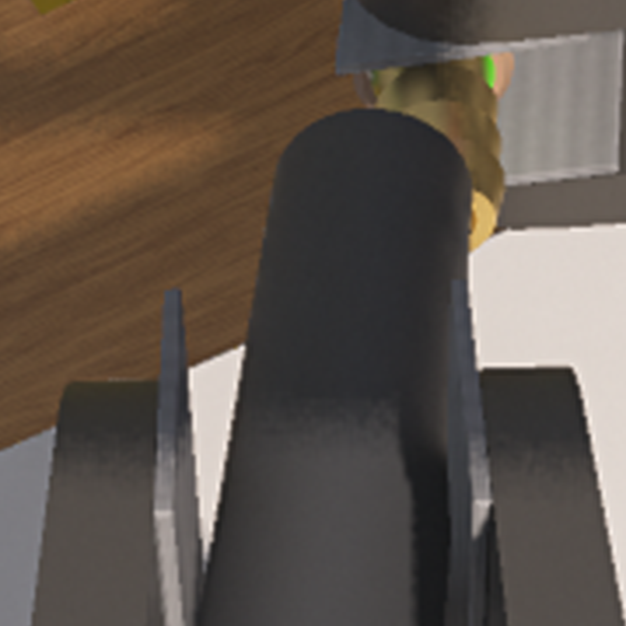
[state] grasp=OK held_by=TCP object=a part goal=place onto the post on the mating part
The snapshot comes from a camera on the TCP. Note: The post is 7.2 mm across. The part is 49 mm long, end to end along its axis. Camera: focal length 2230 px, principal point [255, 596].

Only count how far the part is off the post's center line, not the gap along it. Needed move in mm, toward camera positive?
-3.7 mm
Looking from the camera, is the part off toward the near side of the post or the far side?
Near side
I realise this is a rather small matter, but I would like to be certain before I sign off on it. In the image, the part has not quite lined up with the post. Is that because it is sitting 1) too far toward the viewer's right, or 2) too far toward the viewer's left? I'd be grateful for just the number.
2
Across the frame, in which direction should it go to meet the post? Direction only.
right
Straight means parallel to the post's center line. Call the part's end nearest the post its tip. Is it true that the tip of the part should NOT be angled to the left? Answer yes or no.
no
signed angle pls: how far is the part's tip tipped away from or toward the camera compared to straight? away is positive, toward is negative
+8°
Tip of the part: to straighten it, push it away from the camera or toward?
Toward
